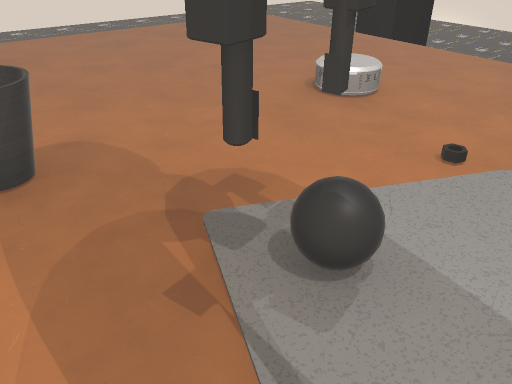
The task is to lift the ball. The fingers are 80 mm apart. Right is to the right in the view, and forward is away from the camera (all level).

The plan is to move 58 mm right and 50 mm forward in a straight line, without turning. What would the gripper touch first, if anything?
Nothing
